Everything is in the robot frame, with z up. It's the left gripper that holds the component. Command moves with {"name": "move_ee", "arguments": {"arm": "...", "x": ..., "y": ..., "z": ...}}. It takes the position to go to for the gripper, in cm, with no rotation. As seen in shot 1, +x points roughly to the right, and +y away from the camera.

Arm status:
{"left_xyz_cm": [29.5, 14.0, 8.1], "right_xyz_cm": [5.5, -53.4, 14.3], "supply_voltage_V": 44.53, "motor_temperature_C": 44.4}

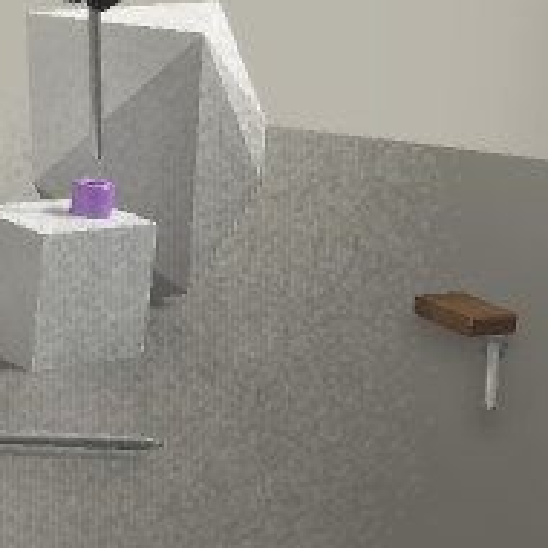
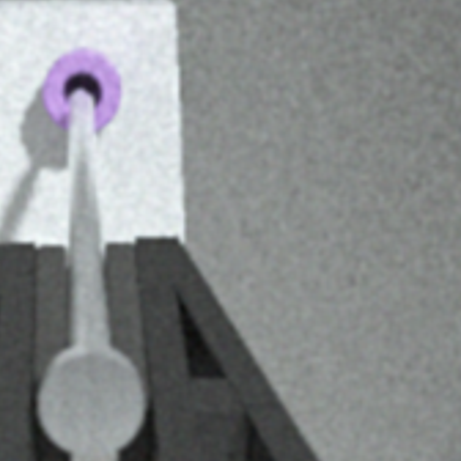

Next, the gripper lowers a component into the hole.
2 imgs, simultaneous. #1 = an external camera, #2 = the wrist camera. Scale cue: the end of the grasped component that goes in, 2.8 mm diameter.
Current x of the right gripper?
5.5 cm
